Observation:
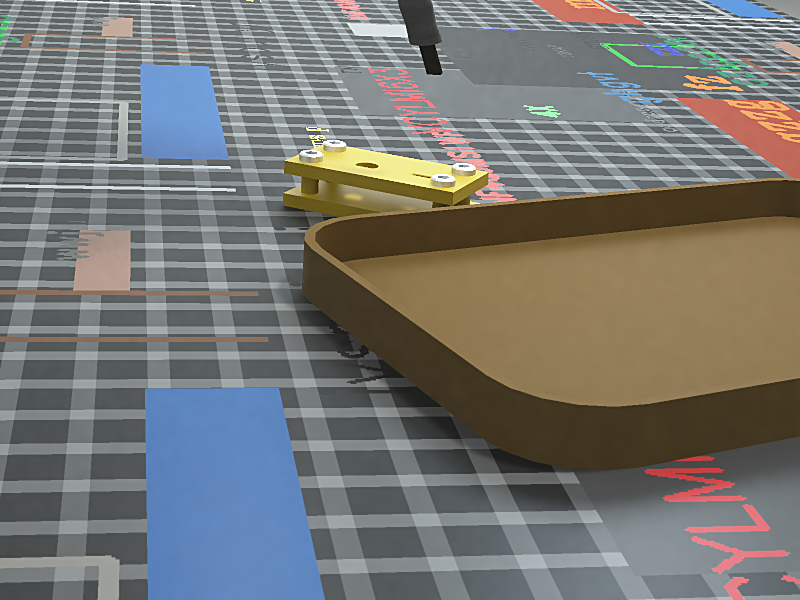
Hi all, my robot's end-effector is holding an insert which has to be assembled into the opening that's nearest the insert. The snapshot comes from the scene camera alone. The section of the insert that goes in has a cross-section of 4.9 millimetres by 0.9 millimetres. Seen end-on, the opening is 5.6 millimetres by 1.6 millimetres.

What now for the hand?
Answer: Tilt the insert's top 19° right and 9° farther from the camera, pivoting on its tip. Roll it 13° counterclockwise, as seen from its top. Move the insert 2 mm left and 3 mm closer to the camera. Then guide it straight in.
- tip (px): (434, 74)
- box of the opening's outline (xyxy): [411, 173, 432, 178]
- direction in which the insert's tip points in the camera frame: [0.27, 0.85, 0.46]
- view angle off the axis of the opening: 75°
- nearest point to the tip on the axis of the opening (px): (429, 76)
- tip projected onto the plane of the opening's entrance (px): (427, 173)
